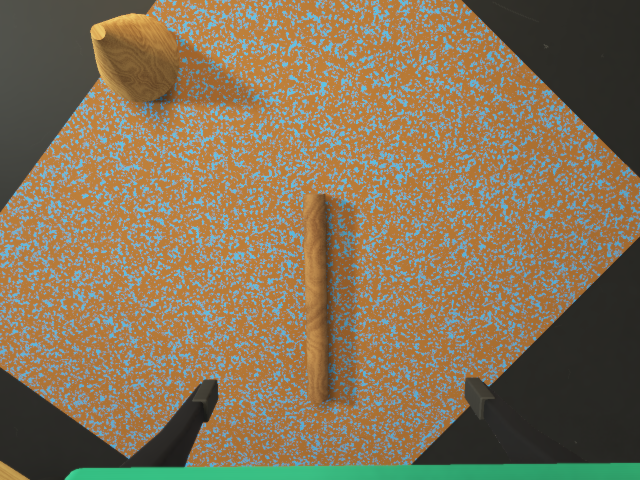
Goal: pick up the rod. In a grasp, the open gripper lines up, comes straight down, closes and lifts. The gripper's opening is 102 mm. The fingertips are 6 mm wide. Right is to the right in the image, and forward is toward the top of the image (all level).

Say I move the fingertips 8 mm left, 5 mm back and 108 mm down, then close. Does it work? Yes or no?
No

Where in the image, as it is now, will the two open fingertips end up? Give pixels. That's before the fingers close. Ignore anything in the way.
(246, 310) and (392, 309)

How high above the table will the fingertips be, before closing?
27 mm

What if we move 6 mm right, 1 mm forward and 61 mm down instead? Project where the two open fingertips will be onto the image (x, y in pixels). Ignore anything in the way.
(256, 328) and (435, 327)

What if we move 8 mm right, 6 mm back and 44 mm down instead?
(254, 354) and (446, 353)
